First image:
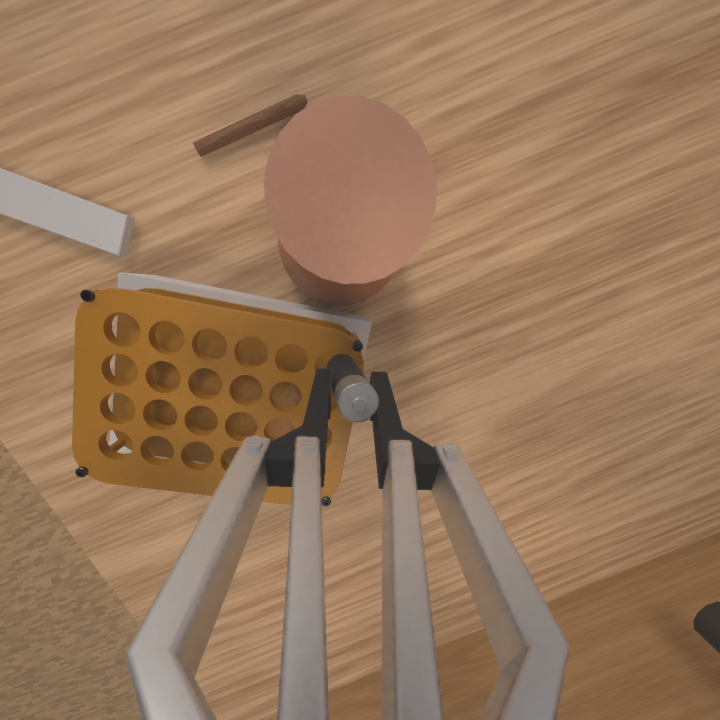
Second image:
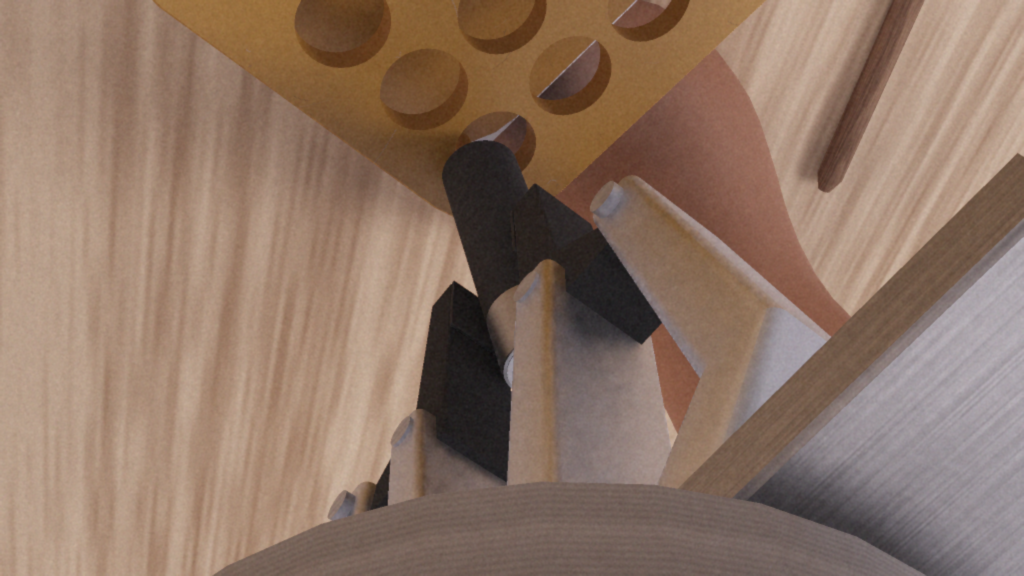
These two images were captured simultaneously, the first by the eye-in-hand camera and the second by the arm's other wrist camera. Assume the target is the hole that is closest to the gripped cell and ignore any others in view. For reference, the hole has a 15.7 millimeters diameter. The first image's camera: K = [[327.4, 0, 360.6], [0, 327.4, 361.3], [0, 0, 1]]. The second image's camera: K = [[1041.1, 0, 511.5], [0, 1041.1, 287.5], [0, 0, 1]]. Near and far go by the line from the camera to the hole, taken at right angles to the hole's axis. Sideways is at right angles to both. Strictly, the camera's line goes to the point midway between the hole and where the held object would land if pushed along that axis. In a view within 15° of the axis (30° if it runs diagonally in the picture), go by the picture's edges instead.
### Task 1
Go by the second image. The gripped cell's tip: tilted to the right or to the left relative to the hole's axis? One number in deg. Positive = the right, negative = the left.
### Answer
+5
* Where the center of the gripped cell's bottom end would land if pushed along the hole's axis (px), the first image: (341, 367)
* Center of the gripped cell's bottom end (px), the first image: (341, 367)
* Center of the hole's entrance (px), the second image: (495, 149)
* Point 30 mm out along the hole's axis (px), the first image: (330, 384)

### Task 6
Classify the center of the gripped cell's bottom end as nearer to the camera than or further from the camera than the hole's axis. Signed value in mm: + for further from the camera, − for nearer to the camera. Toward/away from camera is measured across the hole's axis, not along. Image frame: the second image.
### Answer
+2.1

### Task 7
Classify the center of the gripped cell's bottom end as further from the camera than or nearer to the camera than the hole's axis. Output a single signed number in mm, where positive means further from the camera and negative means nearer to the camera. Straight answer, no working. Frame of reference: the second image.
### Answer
+2.1
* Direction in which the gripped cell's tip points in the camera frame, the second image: [-0.23, -0.67, 0.71]
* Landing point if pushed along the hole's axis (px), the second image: (478, 168)

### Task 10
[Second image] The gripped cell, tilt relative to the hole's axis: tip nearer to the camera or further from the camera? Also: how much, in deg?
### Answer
2° nearer

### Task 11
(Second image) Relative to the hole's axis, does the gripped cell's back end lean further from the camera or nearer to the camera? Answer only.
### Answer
Further
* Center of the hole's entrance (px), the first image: (330, 366)

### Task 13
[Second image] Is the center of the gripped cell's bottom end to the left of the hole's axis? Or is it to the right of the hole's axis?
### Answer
Left

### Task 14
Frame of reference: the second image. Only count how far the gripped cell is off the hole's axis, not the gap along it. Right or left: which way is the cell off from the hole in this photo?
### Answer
It's off to the left.
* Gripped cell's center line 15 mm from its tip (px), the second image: (497, 221)
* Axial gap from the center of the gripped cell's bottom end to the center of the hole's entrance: 0.7 mm
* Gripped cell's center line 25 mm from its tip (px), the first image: (348, 382)
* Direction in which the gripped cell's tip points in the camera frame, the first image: [-0.18, -0.23, 0.96]
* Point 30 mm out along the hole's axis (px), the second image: (546, 243)
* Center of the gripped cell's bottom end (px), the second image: (479, 170)
